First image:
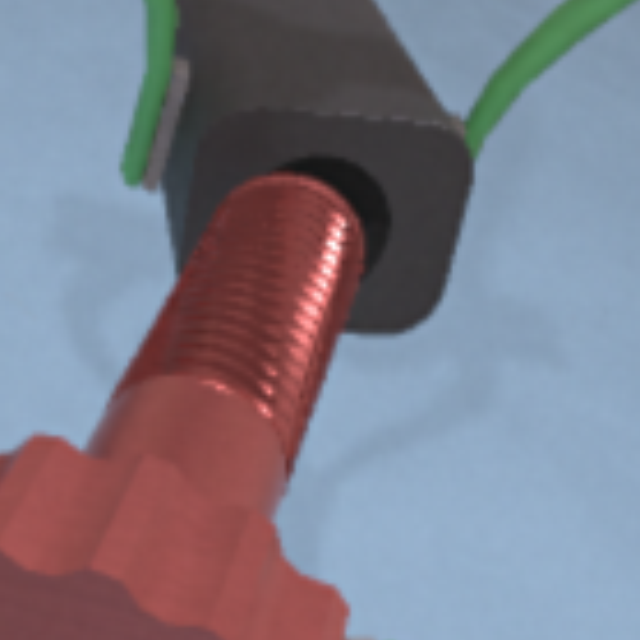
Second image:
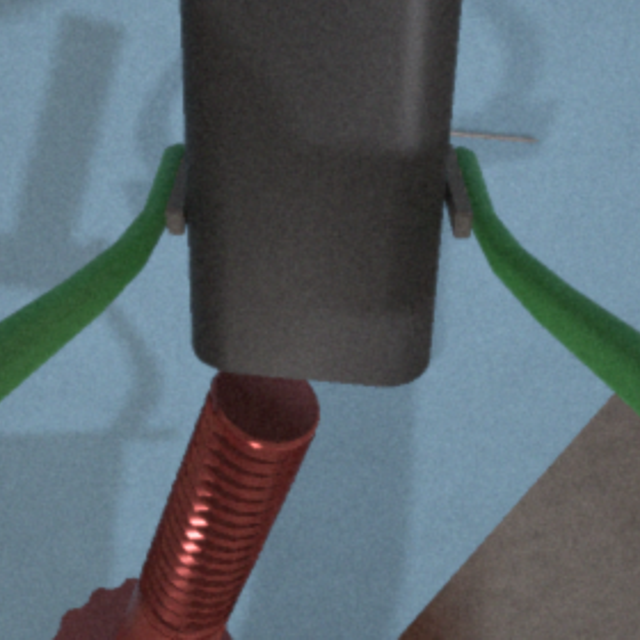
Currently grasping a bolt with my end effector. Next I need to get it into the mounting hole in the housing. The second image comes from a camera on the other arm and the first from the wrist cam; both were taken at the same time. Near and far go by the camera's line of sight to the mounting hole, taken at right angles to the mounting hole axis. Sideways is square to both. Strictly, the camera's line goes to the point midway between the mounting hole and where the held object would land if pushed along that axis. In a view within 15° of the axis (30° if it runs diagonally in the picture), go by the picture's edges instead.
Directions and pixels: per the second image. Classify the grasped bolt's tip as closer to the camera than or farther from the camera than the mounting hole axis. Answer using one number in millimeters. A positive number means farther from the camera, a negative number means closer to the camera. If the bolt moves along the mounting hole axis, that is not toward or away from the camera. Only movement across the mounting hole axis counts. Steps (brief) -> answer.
The second image: tip at (267, 396), mounting hole at (308, 314)
The first image: tip at (286, 247), mounting hole at (313, 230)
Let g be the gap along the axis, d the offset away from the second image's camera, and s the offset to the right in the second image
s ≈ -6.6 mm
In the second image it looks 13.5 mm out along the axis: 0.81 g - 0.58 d - 0.02 s = 13.5
In the first image it looks 0.7 mm out along the axis: 0.42 g + 0.72 d + 0.55 s = 0.7
Solving: g = 14.7 mm, d = -2.5 mm
Final answer: -2.5
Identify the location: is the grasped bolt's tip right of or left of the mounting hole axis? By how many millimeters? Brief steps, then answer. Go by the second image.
Tip at (267, 396), mounting hole at (308, 314)
Gap along the axis ≈ 14.6 mm
Pushed straight in, it lands at (268, 323)
Its miss has a component of 40.5 px left
Scale that way ≈ 6.1 px/mm
Offset = 40.5 / 6.1 = 6.6 mm
Final answer: 6.6 mm left
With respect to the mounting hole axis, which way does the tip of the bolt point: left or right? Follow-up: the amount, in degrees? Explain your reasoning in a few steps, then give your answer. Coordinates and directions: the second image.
Tip at (267, 396)
50 mm back along its center line: (191, 580)
If it were straight, that would be at (266, 610)
The difference has a component of 77.2 px left
At about 5.23 px/mm, that's 77.2 / 5.23 = 14.8 mm
Its back end leans asin(14.8 / 50) = 17° that way, so its tip points right
Final answer: 17 degrees right
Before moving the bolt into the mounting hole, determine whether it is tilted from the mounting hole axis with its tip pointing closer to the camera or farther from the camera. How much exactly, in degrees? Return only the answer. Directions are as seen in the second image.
5 degrees closer
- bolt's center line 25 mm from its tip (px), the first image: (245, 338)
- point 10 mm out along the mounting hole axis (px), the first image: (324, 261)
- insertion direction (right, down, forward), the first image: [0.00, -0.56, 0.83]
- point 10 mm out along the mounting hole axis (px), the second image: (307, 364)
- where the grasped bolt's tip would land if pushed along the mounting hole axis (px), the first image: (271, 201)
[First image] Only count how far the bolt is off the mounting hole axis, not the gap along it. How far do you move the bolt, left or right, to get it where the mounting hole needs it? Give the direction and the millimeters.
3.9 mm right
